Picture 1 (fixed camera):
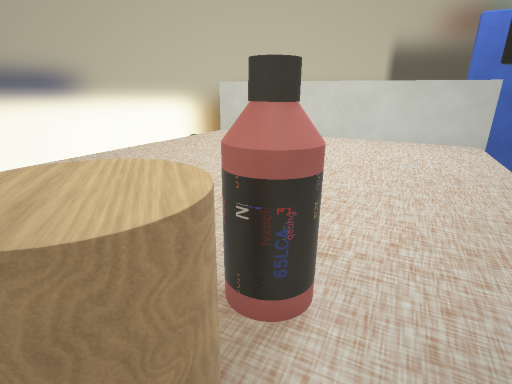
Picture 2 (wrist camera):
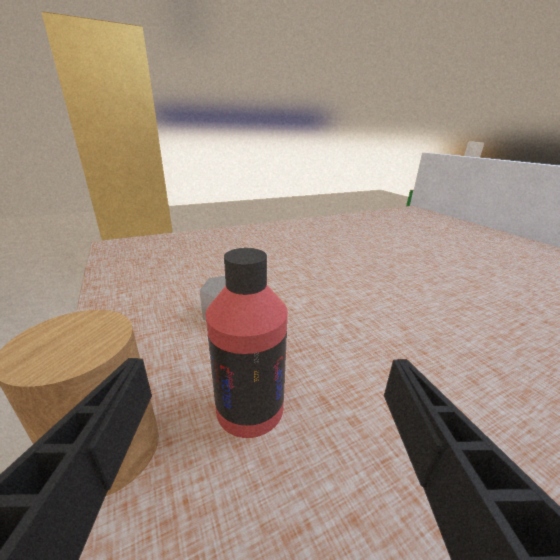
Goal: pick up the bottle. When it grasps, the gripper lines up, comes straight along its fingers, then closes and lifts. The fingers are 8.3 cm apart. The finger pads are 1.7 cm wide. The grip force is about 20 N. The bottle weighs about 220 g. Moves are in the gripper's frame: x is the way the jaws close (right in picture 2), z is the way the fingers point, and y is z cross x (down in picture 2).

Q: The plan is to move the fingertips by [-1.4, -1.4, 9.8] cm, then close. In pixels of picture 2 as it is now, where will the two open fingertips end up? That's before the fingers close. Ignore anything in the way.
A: [180, 240] and [316, 242]

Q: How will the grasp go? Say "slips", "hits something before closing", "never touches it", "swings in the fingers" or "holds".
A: never touches it

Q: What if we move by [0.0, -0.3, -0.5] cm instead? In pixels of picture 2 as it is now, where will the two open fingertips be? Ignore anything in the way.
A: [140, 383] and [395, 383]

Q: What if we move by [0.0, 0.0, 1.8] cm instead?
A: [164, 343] and [372, 344]

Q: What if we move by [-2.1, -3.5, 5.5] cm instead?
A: [132, 228] and [316, 231]

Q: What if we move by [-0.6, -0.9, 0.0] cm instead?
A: [124, 357] and [374, 358]

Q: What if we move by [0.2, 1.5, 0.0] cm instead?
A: [160, 407] and [384, 407]

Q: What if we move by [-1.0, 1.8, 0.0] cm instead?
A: [129, 413] and [352, 412]

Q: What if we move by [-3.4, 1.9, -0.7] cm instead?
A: [52, 431] and [291, 430]
